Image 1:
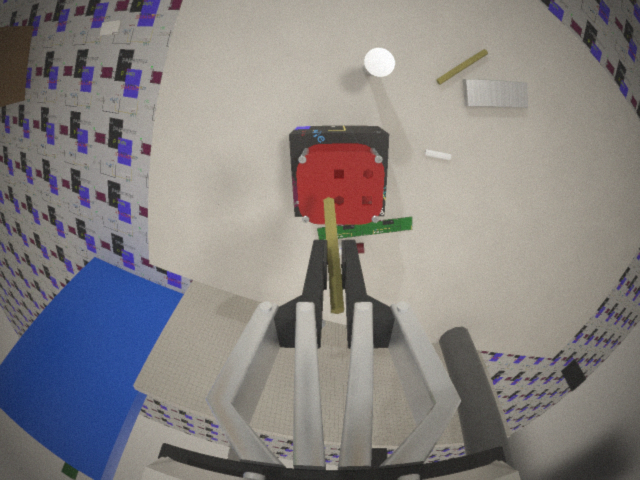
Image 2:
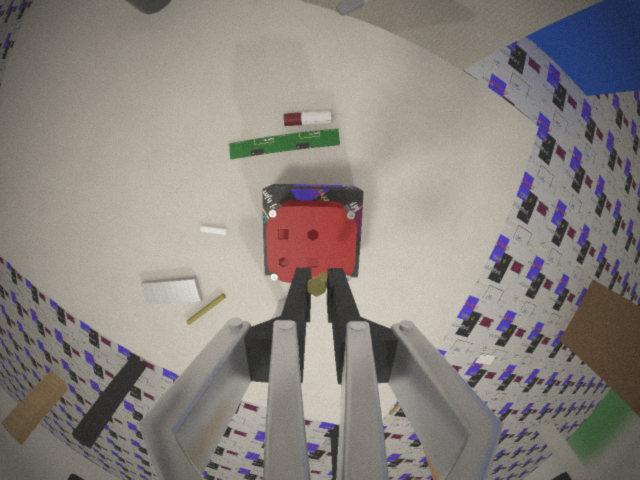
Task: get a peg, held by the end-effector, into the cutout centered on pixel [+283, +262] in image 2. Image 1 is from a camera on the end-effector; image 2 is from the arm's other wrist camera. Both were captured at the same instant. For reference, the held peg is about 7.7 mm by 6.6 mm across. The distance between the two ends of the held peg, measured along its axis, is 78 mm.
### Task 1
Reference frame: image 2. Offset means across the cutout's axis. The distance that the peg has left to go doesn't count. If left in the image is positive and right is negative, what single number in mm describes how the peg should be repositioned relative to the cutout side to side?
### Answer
+29.9 mm
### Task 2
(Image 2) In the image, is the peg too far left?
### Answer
No
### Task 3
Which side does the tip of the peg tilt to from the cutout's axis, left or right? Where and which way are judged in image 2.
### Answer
Right
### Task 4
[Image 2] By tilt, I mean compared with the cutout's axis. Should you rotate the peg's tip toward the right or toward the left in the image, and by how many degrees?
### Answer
Toward the left, 6°
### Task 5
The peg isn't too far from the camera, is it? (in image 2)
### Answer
No, it isn't.
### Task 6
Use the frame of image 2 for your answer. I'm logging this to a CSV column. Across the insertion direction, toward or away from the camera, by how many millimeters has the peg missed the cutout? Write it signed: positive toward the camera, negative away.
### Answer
9.9
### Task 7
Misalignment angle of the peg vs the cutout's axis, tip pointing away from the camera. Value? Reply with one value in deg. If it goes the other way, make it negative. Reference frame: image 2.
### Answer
20
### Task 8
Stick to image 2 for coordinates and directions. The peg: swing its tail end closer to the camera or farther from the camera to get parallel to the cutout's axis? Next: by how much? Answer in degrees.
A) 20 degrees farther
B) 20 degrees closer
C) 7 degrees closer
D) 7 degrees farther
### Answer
A
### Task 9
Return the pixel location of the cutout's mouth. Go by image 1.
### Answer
(368, 174)
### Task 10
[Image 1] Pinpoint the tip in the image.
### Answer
(328, 201)
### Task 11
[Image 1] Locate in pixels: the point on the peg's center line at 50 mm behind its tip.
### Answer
(333, 263)
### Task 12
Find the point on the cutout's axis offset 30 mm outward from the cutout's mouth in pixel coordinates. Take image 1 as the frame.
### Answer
(373, 186)
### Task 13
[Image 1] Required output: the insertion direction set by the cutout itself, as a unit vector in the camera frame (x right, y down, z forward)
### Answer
[0.04, -0.50, 0.86]
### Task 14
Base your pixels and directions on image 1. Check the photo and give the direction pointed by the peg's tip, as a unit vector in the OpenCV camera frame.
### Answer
[-0.04, -0.78, 0.63]
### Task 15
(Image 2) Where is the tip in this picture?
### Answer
(323, 277)
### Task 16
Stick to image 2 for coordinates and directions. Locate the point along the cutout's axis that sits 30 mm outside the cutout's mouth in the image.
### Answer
(278, 277)
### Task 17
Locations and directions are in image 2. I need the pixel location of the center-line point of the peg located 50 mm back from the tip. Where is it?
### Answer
(320, 282)
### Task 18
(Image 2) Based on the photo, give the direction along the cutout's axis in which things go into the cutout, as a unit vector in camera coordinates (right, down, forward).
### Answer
[-0.01, -0.27, 0.96]
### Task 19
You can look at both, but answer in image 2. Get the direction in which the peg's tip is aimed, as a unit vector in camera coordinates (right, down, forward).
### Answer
[0.05, 0.09, 0.99]
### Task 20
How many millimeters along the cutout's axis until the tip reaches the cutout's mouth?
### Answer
42.8 mm
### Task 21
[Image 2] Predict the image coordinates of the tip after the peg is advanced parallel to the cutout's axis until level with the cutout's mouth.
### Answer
(322, 256)
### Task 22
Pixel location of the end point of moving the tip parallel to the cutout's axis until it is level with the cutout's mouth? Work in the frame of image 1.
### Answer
(329, 181)
